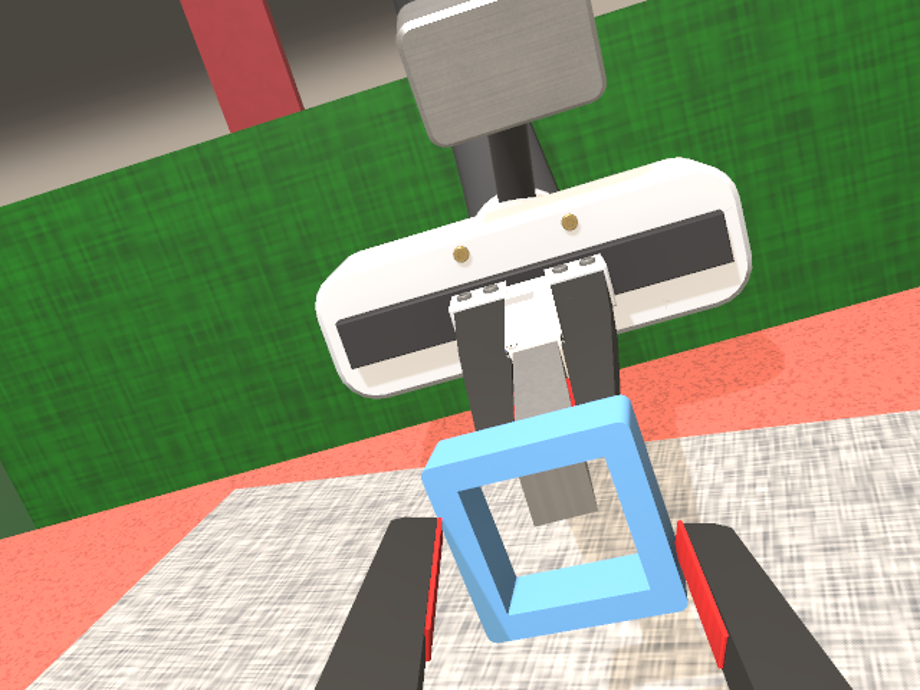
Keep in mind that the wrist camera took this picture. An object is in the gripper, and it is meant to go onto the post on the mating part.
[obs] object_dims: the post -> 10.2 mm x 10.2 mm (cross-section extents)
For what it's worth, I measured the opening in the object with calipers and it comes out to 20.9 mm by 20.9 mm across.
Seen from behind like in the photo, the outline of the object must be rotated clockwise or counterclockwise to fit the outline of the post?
clockwise
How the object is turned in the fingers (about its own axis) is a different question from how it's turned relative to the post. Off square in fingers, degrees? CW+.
-21°
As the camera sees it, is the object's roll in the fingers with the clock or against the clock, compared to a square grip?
against the clock
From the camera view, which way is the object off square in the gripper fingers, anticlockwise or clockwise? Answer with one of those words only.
anticlockwise
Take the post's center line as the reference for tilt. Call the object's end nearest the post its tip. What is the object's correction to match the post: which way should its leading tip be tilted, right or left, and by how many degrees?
Left, 9 degrees
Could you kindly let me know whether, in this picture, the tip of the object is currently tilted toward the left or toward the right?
The tip is tilted toward the right.
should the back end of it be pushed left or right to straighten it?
right
